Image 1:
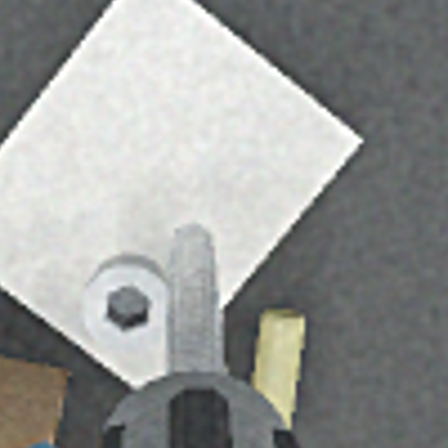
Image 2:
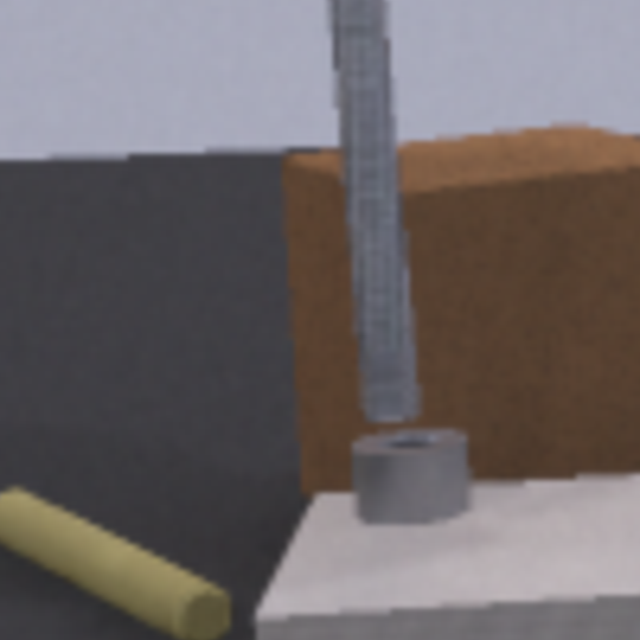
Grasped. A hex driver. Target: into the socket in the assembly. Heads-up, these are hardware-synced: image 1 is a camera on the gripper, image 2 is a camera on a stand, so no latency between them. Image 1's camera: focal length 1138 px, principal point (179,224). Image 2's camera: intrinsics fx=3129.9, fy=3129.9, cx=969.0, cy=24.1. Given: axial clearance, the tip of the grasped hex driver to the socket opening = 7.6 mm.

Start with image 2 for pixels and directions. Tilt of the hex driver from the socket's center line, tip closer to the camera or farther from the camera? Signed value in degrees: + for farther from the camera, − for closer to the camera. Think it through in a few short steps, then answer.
If it were straight, the hex driver would be seen about 78° from end-on
It's seen about 81° from end-on
Its tail end leans 81 - 78 = 3° farther from the camera, so its tip points closer to the camera
Final answer: -3
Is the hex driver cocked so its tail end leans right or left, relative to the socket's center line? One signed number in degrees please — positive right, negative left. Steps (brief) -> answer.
Tip at (392,419)
50 mm back along its center line: (362,64)
If it were straight, that would be at (371,65)
The difference has a component of 8.6 px left
At about 7.32 px/mm, that's 8.6 / 7.32 = 1.2 mm
Its tail end leans asin(1.2 / 50) = 1° that way, so its tip points right
Final answer: -1
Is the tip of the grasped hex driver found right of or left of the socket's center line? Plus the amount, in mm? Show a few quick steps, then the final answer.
Tip at (392,419), socket at (409,441)
Gap along the axis ≈ 7.6 mm
Pushed straight in, it lands at (395,472)
Its miss has a component of 15.5 px left
Scale that way ≈ 7.09 px/mm
Offset = 15.5 / 7.09 = 2.2 mm
Final answer: Left, 2.2 mm
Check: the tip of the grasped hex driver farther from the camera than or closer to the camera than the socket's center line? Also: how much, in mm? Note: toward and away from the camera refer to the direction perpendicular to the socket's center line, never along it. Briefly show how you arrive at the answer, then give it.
Image 2: tip at (392,419), socket at (409,441)
Image 1: tip at (192,241), socket at (127,309)
Let g be the gap along the axis, d the offset away from image 2's camera, and s the offset to the right in image 2
s ≈ -2.2 mm
In image 2 it looks 3.3 mm out along the axis: 0.98 g + 0.22 d = 3.3
In image 1 it looks -13.5 mm out along the axis: 0.27 g + 0.88 d - 0.39 s = -13.5
Solving: g = 7.6 mm, d = -18.6 mm
Final answer: Closer, 18.6 mm
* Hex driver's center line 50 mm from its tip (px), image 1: (193,342)
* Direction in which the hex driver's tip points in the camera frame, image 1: [0.01, -0.26, 0.97]
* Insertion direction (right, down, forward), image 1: [-0.01, -0.19, 0.98]
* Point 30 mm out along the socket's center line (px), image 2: (397,239)
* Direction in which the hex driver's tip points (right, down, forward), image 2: [0.08, 1.00, 0.04]
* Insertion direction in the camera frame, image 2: [0.04, 0.99, 0.10]
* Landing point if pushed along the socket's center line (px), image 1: (191,232)
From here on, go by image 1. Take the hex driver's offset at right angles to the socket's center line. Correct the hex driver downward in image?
Yes
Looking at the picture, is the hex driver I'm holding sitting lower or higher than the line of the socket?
higher
